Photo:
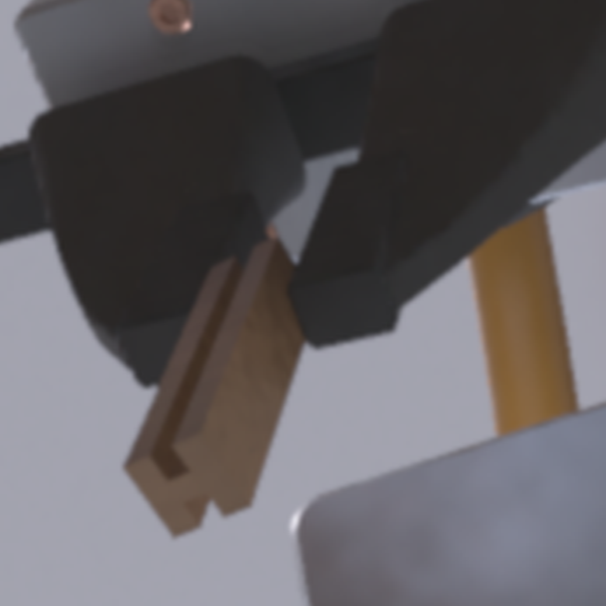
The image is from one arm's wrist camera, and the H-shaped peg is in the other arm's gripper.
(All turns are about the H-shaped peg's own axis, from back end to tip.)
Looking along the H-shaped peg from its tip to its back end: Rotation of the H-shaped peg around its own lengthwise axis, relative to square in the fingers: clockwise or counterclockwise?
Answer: Counterclockwise

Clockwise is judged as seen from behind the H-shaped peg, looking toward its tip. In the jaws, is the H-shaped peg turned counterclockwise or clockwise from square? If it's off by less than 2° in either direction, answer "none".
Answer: Clockwise

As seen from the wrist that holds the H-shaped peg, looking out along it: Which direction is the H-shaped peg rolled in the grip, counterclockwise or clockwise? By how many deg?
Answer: Clockwise, 11°
